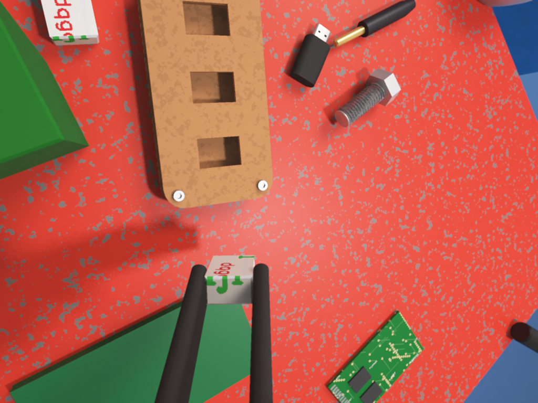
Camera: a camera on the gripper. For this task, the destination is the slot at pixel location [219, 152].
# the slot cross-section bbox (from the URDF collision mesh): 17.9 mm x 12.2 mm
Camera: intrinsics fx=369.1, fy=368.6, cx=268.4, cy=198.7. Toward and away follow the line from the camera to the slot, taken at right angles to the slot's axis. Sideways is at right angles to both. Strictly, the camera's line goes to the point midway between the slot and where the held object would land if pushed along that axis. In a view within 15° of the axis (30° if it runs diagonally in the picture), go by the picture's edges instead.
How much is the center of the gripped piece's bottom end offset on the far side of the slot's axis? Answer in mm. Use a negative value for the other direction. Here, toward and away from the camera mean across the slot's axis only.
+21.0
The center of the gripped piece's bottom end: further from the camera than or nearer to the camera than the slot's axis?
further
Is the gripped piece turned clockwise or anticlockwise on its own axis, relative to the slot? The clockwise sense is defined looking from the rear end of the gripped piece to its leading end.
clockwise
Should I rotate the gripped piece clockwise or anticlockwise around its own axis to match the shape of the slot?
anticlockwise
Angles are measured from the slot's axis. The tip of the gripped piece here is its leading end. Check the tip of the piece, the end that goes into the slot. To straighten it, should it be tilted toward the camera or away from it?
Toward the camera
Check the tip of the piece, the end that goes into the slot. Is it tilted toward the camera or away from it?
Away from it
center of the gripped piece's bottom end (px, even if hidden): (234, 267)
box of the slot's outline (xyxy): [196, 135, 241, 168]
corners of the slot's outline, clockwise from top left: (196, 138), (239, 135), (241, 164), (200, 168)
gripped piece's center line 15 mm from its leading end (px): (231, 281)
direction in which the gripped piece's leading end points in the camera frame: [-0.02, -0.16, 0.99]
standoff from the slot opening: 18.0 mm
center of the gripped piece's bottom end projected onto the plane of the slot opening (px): (221, 255)
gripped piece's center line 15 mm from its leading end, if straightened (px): (247, 279)
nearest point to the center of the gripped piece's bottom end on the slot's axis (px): (232, 152)
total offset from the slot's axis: 43.9 mm
